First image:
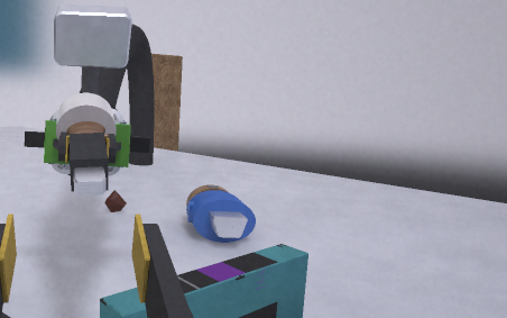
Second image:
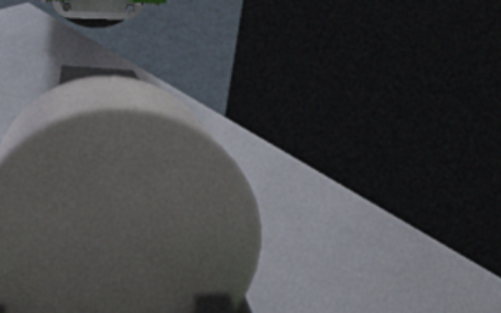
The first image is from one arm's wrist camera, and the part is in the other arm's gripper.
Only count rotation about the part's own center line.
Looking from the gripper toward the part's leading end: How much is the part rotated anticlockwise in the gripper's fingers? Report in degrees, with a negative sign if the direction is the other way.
-4
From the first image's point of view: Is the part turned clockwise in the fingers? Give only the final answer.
no
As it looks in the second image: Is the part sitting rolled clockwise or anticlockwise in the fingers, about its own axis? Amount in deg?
clockwise, 4°
